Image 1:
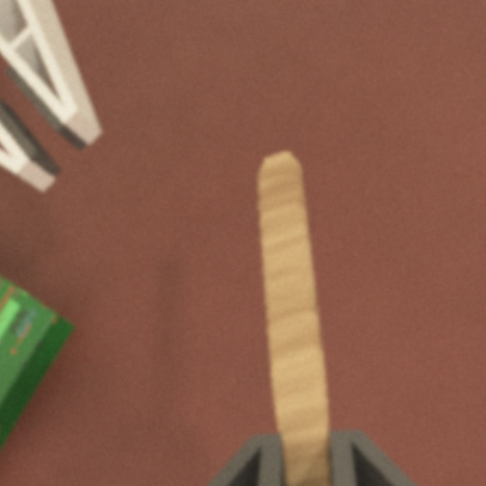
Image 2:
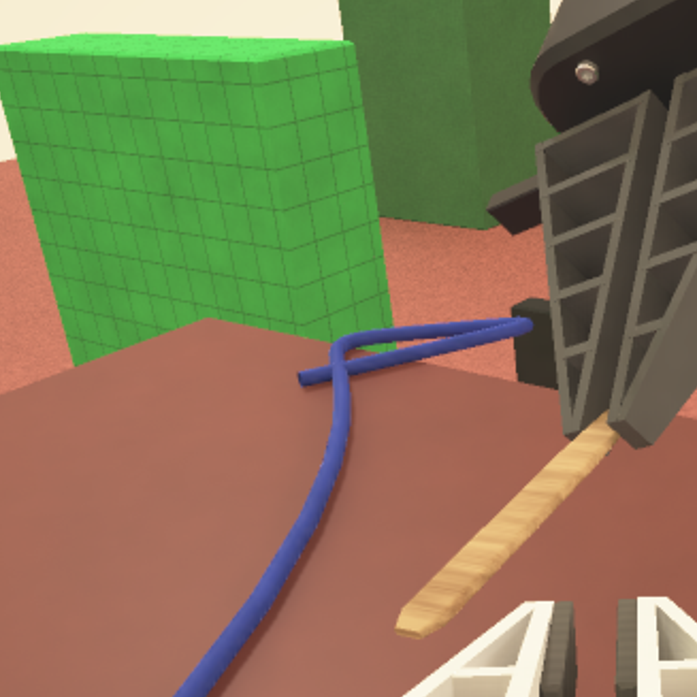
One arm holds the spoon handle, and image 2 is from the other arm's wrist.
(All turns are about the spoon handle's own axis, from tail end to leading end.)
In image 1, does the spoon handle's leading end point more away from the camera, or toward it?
Away

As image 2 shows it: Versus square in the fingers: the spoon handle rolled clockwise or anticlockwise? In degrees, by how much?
Clockwise, 18 degrees

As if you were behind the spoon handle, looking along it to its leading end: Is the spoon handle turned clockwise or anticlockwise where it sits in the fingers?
Anticlockwise

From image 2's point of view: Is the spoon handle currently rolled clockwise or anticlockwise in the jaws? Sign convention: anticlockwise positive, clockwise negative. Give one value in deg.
-18
